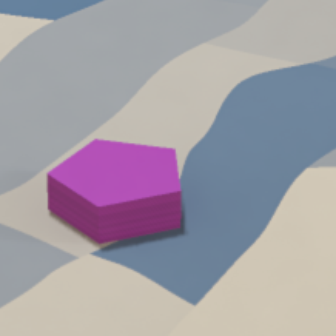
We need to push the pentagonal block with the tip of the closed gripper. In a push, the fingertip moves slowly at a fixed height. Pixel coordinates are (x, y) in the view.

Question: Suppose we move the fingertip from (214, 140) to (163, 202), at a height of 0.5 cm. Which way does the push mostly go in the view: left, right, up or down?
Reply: down

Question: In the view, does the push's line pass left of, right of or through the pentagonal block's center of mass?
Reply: Right of it

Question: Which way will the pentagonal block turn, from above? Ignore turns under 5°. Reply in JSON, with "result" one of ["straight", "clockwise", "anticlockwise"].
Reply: {"result": "clockwise"}
